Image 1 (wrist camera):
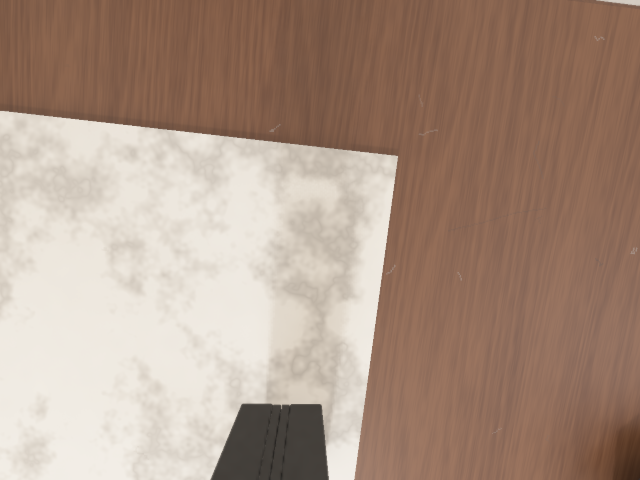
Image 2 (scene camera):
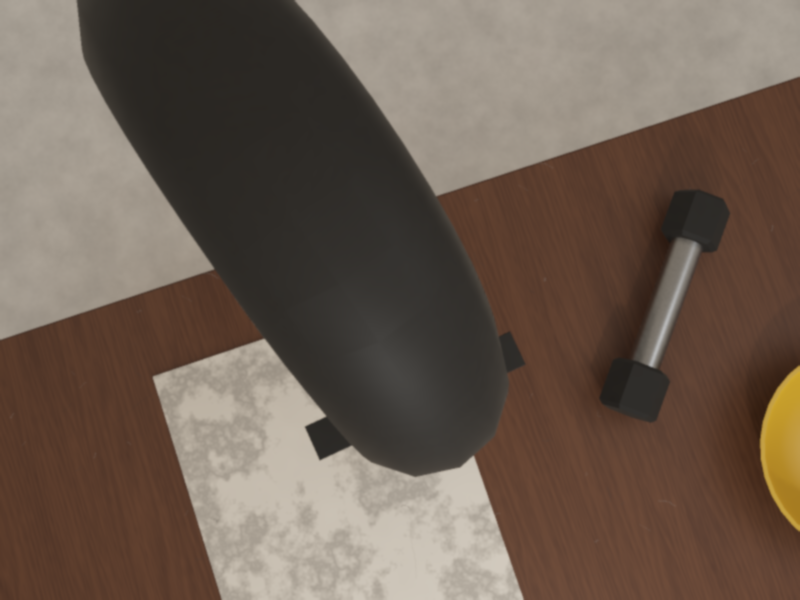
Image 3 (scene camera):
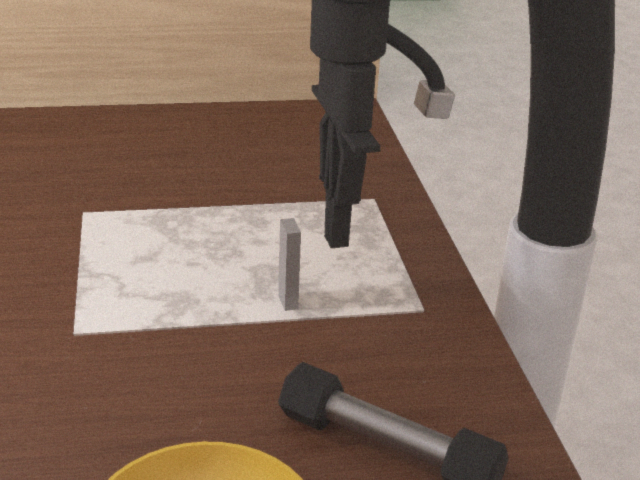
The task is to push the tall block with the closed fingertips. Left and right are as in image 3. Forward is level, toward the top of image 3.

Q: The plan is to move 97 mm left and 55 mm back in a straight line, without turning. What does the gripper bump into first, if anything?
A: The tall block
